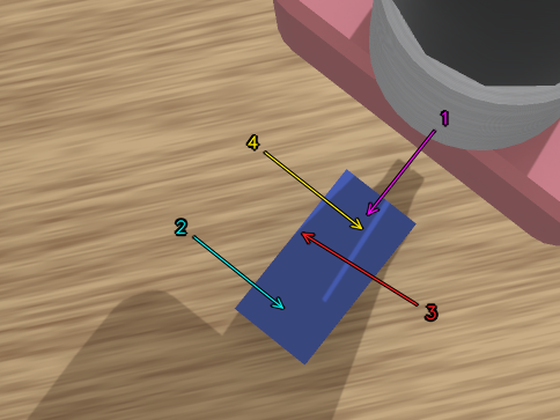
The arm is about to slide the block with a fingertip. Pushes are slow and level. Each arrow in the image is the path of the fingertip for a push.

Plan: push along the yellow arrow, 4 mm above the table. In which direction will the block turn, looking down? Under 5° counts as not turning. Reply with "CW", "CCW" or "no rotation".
CW
